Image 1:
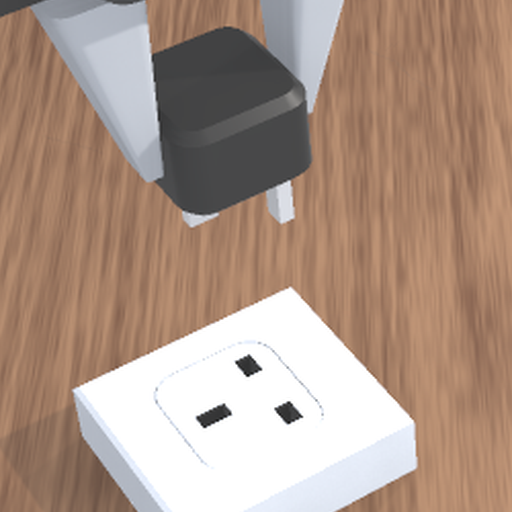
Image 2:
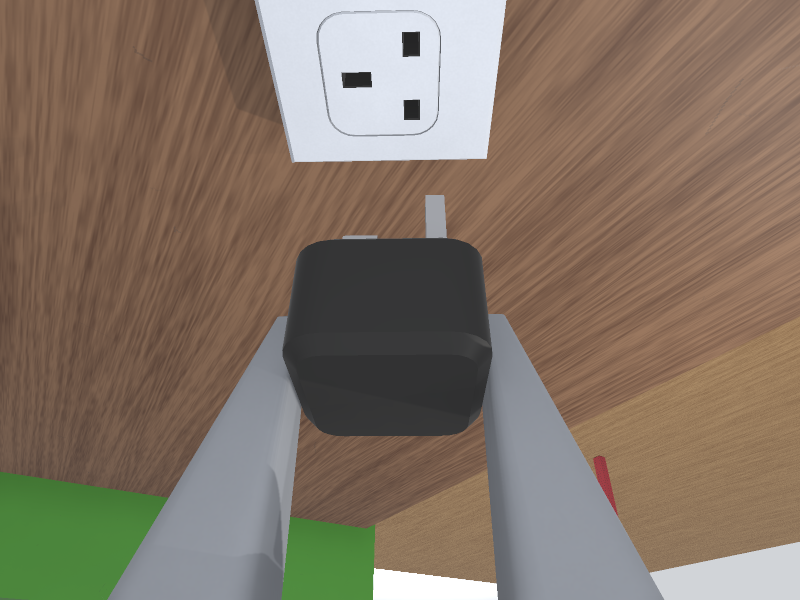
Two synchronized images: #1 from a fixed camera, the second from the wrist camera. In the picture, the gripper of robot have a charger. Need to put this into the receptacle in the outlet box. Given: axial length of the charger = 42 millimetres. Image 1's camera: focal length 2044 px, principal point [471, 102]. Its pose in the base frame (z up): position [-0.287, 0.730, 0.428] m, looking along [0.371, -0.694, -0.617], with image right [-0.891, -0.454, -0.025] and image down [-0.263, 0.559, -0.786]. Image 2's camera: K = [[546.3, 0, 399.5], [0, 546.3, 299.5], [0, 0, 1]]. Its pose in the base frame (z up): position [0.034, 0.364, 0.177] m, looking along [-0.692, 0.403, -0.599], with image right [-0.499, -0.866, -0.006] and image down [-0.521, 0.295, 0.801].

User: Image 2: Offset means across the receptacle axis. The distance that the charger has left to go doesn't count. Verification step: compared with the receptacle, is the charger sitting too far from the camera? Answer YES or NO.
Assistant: NO

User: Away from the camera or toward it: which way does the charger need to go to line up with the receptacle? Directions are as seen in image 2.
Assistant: away

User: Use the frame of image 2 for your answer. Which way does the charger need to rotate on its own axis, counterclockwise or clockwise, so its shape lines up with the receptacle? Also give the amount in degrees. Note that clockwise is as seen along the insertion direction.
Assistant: 0°
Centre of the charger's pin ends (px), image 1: [227, 207]
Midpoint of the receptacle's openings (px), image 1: [238, 403]
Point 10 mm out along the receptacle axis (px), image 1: [234, 378]
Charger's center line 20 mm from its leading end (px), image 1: [219, 146]
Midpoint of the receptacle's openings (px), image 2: [380, 79]
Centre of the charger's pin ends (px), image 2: [392, 239]
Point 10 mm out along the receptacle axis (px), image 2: [380, 98]
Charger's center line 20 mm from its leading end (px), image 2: [391, 308]
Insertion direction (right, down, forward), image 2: [0.01, -0.80, 0.60]
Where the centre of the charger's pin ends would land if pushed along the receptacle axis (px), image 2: [395, 77]
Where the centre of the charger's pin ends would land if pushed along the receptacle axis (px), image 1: [251, 395]
